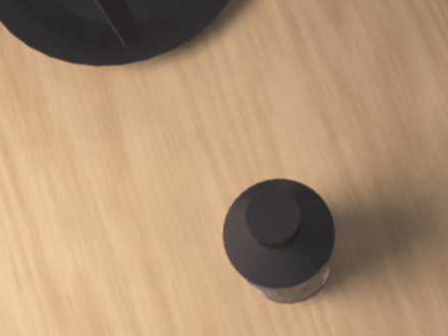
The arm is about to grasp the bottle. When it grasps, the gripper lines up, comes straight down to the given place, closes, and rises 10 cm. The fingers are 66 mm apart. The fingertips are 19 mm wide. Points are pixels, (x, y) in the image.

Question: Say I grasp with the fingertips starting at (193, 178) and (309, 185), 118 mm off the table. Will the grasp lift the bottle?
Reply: No.
